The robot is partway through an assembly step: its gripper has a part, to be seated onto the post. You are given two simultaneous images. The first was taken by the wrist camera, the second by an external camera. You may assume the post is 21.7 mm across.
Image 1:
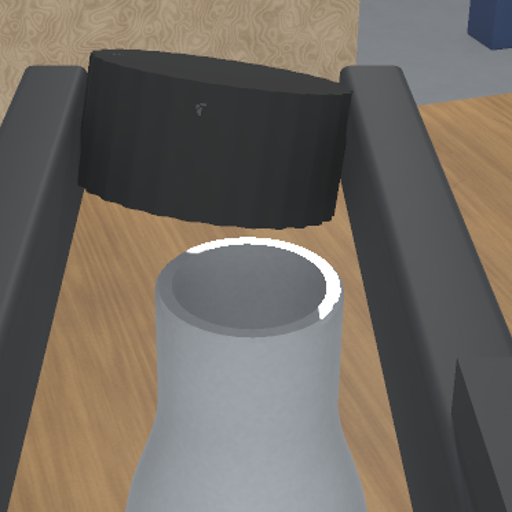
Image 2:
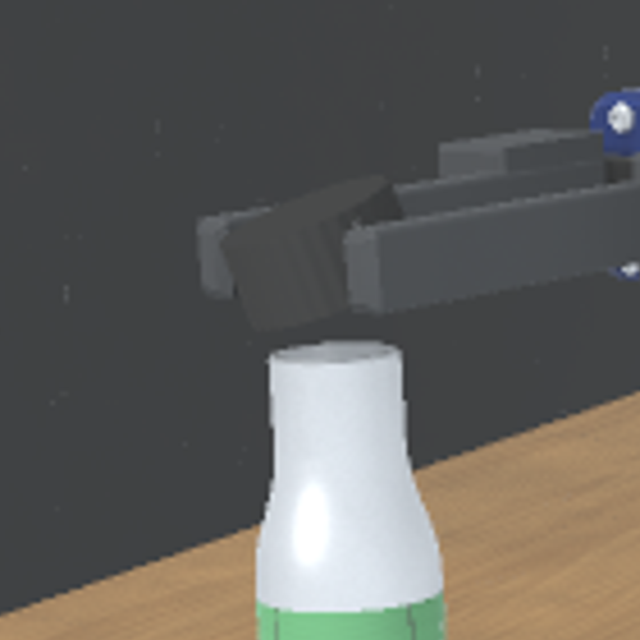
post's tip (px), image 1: (249, 283)
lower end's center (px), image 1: (204, 193)
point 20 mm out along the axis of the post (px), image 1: (251, 126)
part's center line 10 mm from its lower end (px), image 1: (217, 106)
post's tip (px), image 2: (334, 352)
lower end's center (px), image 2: (337, 293)
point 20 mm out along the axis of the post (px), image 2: (326, 228)
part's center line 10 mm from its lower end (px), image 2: (314, 235)
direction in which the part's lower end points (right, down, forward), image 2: [0.33, 0.87, 0.38]
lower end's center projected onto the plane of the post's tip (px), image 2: (341, 356)
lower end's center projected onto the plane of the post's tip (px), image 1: (205, 270)

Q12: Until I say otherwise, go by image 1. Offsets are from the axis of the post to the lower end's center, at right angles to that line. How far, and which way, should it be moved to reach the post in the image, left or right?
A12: 5.1 mm right

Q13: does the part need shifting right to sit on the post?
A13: yes

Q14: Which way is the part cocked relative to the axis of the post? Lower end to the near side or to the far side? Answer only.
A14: near side

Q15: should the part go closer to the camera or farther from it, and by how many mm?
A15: closer to the camera, 2.9 mm

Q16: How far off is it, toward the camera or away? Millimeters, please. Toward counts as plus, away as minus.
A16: -2.9 mm

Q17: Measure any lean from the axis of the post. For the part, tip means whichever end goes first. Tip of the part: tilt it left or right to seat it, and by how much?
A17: Right by 8°

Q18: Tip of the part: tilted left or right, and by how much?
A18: Left by 8°

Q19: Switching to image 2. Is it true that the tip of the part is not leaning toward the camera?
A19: Yes

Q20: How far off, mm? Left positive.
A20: -1.1 mm
